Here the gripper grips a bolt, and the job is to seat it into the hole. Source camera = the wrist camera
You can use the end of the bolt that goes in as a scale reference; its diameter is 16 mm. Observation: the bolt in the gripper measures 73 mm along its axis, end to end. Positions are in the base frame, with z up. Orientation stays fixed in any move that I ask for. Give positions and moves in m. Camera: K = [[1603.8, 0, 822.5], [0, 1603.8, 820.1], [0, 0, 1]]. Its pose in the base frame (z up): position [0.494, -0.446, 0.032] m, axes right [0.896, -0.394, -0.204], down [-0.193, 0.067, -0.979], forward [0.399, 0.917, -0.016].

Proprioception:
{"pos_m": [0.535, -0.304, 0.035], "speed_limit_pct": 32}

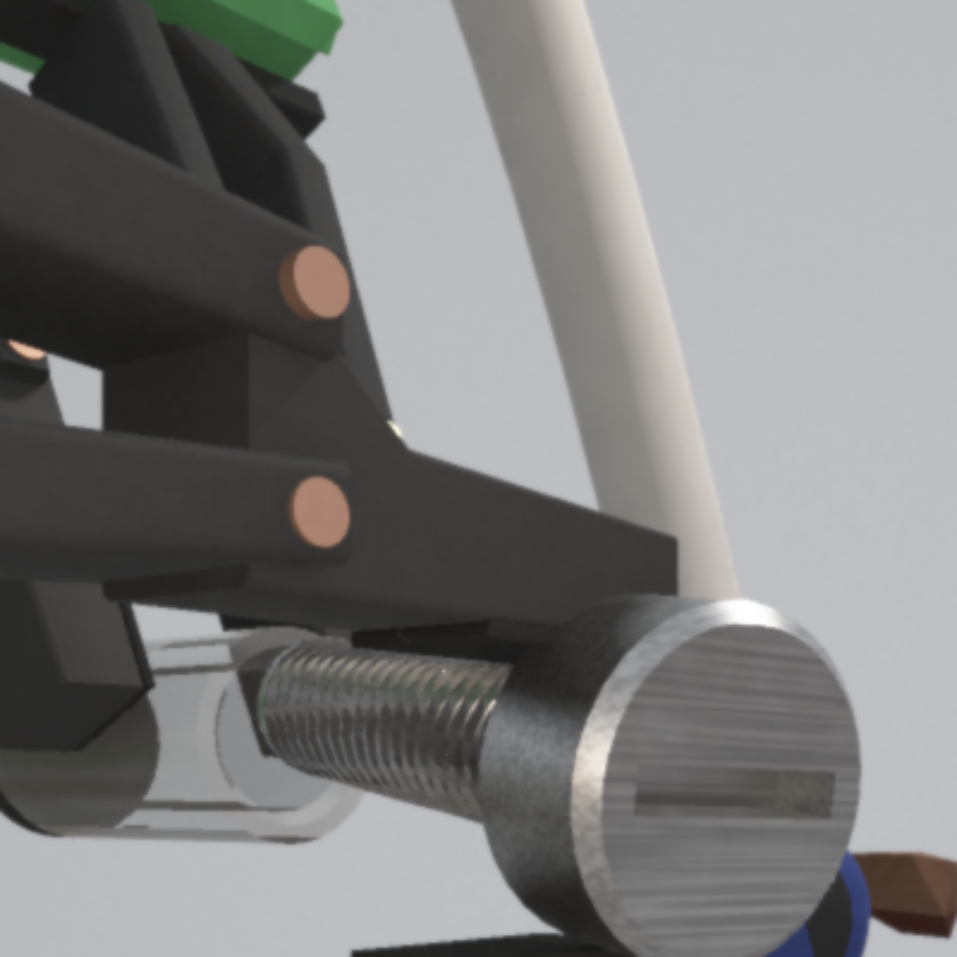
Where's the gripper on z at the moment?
0.035

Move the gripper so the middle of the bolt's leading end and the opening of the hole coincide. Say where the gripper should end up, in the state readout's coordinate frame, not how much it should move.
[0.532, -0.298, 0.033]
